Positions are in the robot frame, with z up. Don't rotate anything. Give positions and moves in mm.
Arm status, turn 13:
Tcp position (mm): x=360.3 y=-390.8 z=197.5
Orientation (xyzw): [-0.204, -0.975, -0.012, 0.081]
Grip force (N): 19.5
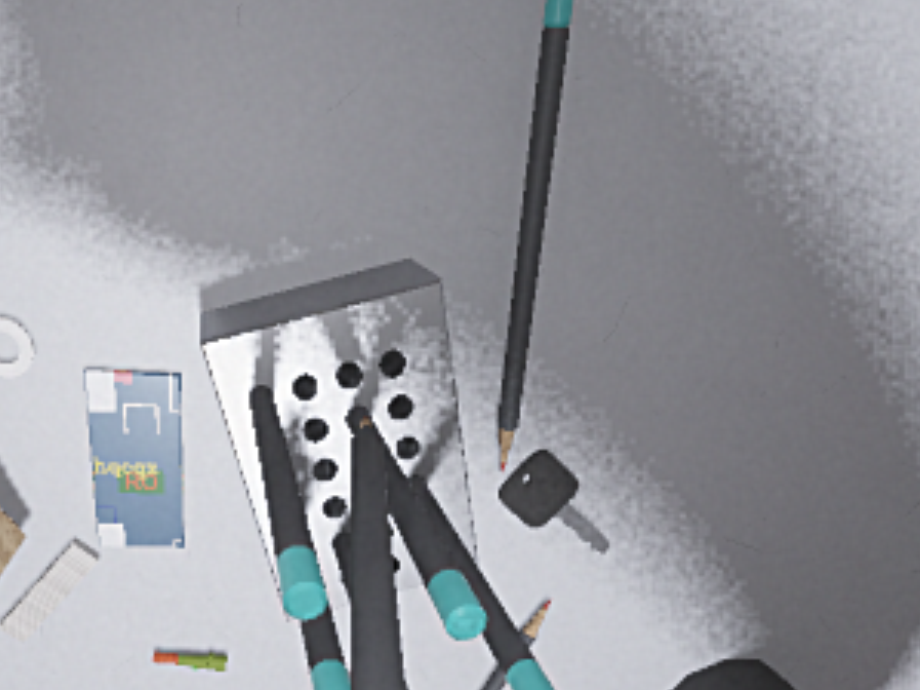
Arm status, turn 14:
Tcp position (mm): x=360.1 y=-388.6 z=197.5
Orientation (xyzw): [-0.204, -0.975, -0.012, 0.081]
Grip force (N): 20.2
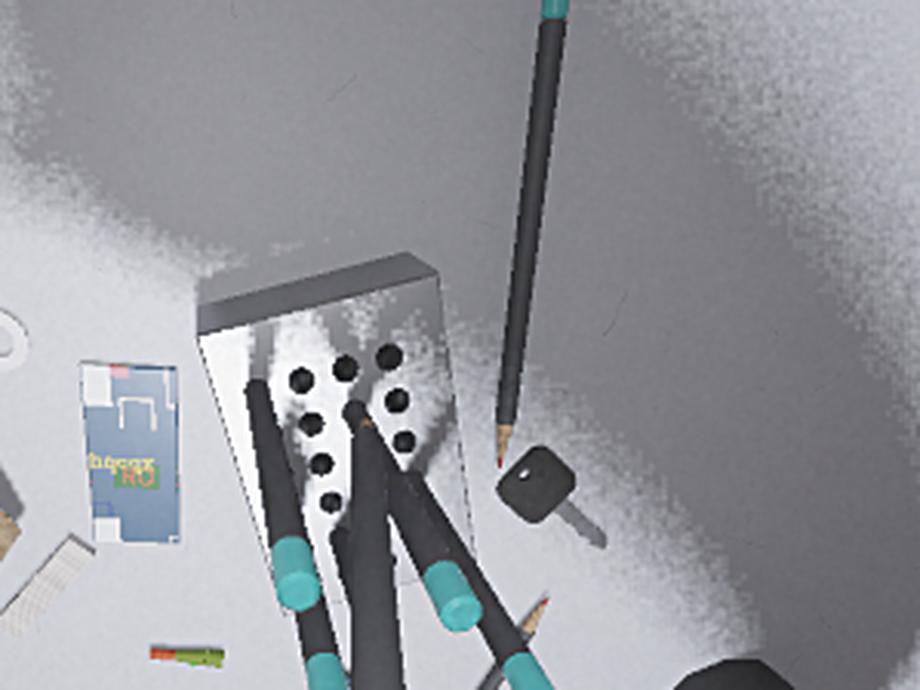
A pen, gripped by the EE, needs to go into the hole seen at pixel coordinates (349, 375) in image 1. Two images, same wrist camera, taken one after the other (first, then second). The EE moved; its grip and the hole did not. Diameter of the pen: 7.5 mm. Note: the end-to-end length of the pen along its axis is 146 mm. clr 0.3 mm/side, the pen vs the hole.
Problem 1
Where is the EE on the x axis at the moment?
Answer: 360.1 mm
